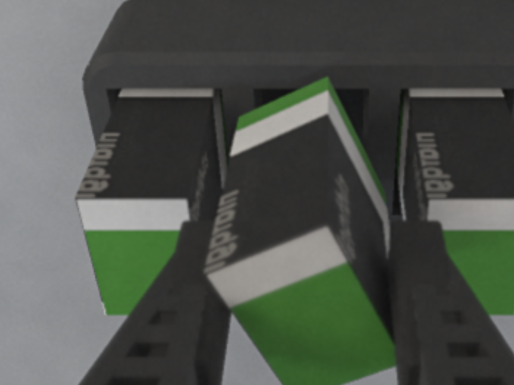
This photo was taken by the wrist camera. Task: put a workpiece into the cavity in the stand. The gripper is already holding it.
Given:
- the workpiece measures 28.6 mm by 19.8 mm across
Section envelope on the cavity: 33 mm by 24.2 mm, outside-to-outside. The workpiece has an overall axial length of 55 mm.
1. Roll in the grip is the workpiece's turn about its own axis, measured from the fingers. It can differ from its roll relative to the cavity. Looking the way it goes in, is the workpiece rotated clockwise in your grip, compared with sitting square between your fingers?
No
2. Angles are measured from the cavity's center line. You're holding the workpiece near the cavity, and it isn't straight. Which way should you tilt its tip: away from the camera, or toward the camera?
toward
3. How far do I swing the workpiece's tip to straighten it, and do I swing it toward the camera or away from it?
5°, toward the camera
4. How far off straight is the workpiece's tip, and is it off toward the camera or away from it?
5°, away from the camera
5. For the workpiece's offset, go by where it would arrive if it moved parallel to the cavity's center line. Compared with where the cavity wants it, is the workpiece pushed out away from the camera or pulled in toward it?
Pulled in
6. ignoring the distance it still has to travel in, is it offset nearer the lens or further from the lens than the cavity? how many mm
nearer the lens, 5.8 mm
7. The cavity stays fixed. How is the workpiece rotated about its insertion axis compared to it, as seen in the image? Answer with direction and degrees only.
counterclockwise 25 degrees
